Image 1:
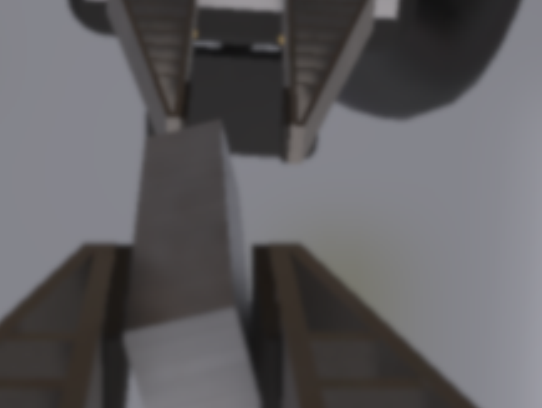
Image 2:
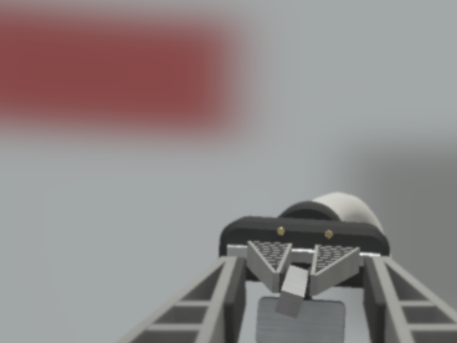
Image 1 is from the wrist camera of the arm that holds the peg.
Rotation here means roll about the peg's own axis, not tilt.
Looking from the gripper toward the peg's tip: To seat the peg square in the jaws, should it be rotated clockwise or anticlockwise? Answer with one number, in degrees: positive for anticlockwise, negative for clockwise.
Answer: -14.3
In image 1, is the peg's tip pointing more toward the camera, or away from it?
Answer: away
